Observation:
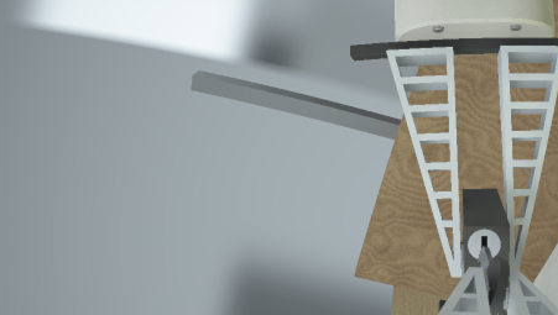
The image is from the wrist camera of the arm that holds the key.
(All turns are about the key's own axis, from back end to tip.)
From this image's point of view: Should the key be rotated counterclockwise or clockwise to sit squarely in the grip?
Counterclockwise
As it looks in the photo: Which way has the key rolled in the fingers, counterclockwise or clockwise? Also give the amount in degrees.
Clockwise, 14.2°
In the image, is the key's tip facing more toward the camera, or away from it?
Away
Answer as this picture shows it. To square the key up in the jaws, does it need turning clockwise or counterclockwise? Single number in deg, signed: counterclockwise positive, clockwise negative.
14.2
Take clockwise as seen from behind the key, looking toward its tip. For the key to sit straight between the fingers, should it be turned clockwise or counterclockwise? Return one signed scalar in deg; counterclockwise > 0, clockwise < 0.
14.2
